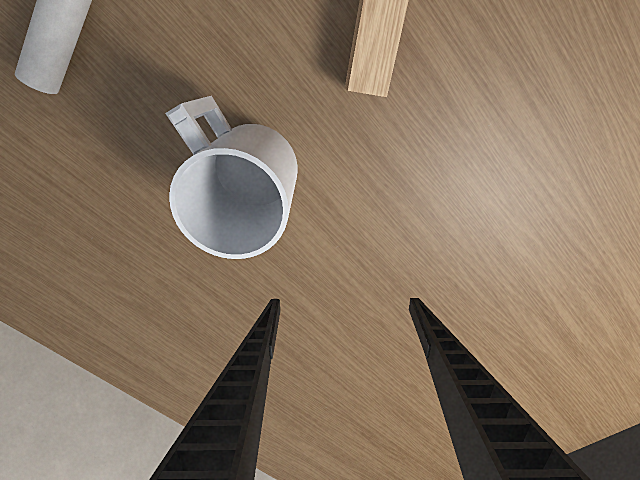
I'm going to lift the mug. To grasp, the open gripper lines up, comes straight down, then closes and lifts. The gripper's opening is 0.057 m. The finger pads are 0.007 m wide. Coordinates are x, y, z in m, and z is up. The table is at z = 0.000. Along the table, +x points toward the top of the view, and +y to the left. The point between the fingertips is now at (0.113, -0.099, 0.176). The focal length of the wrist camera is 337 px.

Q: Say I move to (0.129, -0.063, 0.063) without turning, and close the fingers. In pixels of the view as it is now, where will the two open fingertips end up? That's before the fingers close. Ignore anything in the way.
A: (245, 188) and (324, 188)

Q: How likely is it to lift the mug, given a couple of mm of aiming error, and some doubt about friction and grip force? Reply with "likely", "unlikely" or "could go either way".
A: likely
